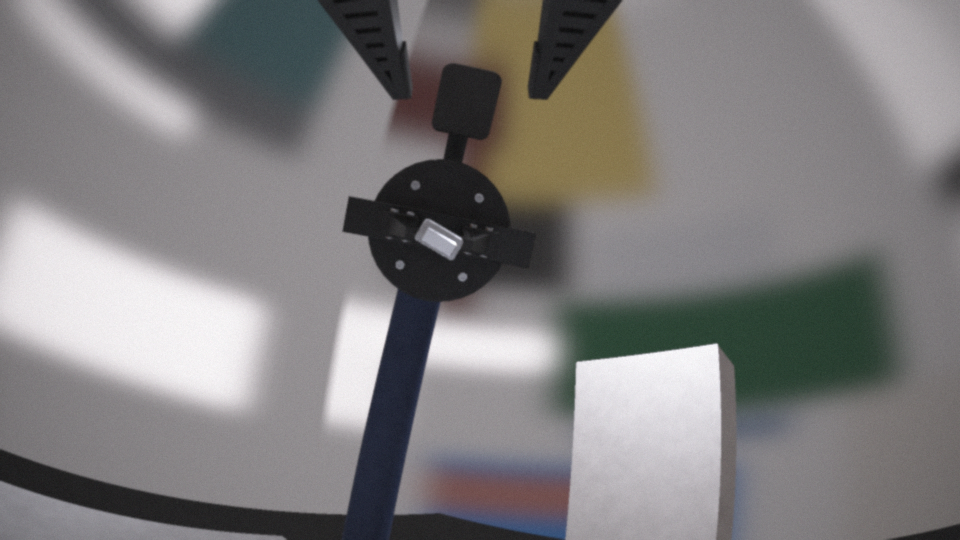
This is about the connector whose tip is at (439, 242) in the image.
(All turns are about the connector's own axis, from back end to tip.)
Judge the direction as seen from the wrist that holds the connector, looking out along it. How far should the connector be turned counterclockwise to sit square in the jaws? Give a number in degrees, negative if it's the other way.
-19
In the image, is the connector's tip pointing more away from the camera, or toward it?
toward
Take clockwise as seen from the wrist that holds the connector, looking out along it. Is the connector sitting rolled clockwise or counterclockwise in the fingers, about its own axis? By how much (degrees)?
counterclockwise, 19°
